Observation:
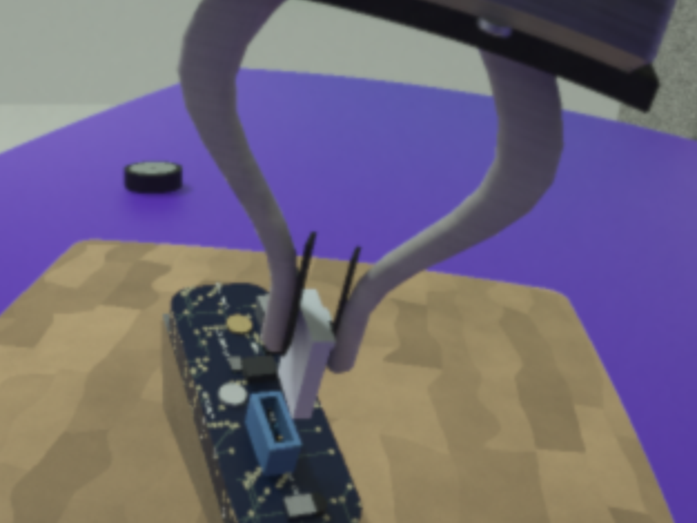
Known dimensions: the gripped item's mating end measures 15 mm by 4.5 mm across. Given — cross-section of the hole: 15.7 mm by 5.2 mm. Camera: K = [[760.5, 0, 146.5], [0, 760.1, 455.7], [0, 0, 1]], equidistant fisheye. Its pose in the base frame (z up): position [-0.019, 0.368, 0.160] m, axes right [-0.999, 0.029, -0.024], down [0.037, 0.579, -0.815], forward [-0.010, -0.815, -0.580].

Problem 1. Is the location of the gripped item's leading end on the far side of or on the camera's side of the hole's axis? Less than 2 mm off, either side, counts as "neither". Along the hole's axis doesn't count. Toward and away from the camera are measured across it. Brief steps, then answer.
Leading end at [293, 395], hole at [276, 418]
Gap along the axis ≈ 16.3 mm
Pushed straight in, it lands at [282, 438]
Its miss has a component of 17.1 px towards the camera
Scale that way ≈ 2.94 px/mm
Offset = 17.1 / 2.94 = 5.8 mm
=> camera's side
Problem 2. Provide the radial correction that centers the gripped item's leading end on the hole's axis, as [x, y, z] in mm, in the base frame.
[0.7, -6.1, 1.9]
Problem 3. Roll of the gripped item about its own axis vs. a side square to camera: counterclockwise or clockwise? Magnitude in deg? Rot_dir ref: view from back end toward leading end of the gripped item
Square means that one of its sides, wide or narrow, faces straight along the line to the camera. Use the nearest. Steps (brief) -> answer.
Across its leading end, its midline runs from [284, 395] to [302, 394]
Square to the camera, that would run from [284, 392] to [302, 397]
So it's rolled about 24° counterclockwise
=> counterclockwise, 24 degrees
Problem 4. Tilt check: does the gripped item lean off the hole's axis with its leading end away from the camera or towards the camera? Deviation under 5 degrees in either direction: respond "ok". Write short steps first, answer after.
If it were straight, the gripped item would be seen about 44° from end-on
It's seen about 44° from end-on
Its back end leans 44 - 44 = 0°
=> ok
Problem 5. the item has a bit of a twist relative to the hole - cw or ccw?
cw
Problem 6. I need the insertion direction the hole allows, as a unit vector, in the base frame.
[0.05, -0.30, -0.95]
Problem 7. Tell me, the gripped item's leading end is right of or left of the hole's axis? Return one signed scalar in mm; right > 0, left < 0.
2.8
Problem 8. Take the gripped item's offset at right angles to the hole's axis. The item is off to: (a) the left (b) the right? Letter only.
b
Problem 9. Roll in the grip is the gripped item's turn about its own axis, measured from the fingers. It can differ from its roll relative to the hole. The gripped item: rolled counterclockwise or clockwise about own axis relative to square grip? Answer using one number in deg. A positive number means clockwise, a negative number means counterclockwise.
-31
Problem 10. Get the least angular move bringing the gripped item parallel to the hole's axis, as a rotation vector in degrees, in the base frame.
[0, 0, 0]
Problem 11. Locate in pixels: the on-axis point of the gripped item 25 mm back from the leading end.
[313, 317]
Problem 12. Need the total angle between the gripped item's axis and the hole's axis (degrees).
0 degrees
